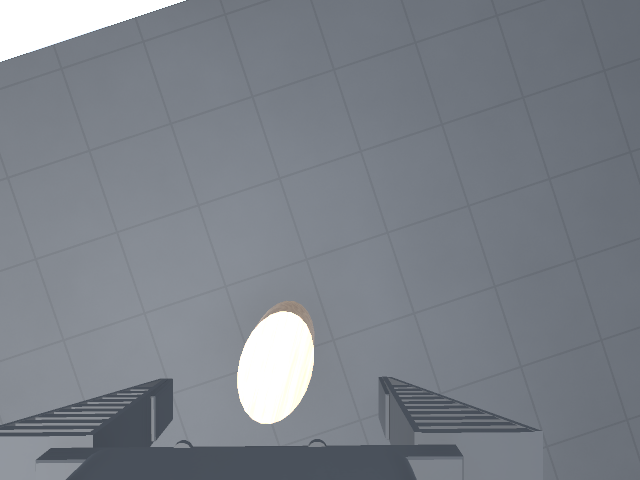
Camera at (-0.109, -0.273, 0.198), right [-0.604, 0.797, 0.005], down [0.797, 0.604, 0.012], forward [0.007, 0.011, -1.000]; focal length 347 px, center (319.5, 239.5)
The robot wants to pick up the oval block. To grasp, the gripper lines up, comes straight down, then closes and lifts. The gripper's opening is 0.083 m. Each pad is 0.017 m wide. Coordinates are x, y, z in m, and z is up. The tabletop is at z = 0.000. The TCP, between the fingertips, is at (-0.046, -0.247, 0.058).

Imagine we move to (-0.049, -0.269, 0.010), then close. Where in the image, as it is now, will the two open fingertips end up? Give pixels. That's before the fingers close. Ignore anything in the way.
(182, 328) and (335, 327)

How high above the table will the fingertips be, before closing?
0.010 m

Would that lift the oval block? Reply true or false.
true

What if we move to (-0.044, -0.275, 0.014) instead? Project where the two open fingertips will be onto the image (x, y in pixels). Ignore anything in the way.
(164, 331) and (320, 330)

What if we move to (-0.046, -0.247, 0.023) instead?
(201, 366) and (366, 365)
